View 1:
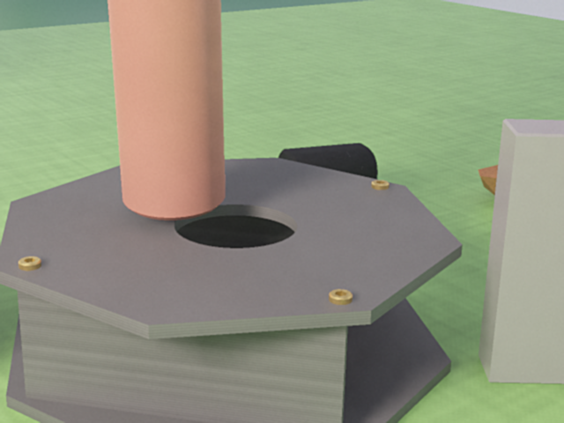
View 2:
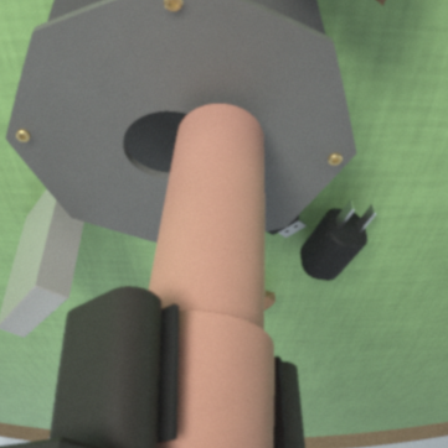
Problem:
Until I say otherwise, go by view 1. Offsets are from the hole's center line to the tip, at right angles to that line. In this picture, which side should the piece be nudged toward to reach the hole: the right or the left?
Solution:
It should be nudged toward the right.
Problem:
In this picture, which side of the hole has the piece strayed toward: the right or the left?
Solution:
It has strayed toward the left.
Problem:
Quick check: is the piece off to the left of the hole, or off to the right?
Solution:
It's off to the left.
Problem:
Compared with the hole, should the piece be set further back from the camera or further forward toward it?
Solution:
Further forward
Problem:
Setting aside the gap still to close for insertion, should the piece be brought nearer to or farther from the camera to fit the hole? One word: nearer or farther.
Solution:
nearer
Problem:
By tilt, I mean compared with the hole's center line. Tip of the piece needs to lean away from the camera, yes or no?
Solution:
No
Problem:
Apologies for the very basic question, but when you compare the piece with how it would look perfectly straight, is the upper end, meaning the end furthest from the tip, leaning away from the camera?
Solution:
No
